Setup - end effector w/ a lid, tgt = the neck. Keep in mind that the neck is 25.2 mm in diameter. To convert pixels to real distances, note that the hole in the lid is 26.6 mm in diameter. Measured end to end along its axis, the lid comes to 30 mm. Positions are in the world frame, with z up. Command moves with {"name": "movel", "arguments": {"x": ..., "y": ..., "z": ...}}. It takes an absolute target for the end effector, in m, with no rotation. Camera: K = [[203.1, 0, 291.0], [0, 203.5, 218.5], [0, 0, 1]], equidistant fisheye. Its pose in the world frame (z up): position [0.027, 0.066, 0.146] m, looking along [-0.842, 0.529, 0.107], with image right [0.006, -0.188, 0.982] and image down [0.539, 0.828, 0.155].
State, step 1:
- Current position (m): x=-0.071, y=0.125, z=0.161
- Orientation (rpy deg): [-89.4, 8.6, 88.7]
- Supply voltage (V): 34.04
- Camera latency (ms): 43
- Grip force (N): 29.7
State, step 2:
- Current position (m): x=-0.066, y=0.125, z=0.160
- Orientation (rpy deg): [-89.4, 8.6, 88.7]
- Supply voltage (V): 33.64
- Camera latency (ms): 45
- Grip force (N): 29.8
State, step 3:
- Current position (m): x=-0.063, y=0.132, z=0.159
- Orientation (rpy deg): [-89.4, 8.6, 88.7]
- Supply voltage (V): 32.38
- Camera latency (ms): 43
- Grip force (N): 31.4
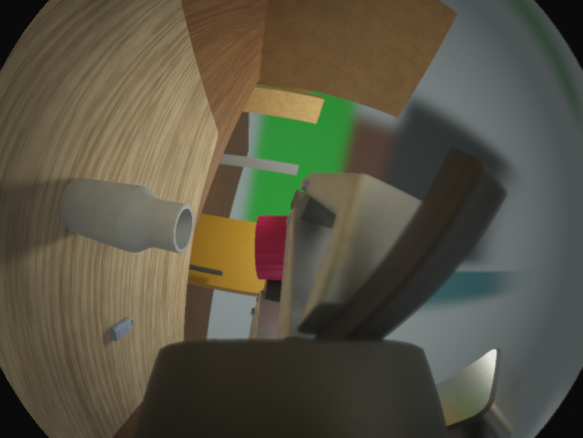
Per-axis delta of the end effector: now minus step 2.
x=0.003, y=0.007, z=-0.001
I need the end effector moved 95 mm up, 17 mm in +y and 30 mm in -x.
{"name": "movel", "arguments": {"x": -0.093, "y": 0.149, "z": 0.254}}
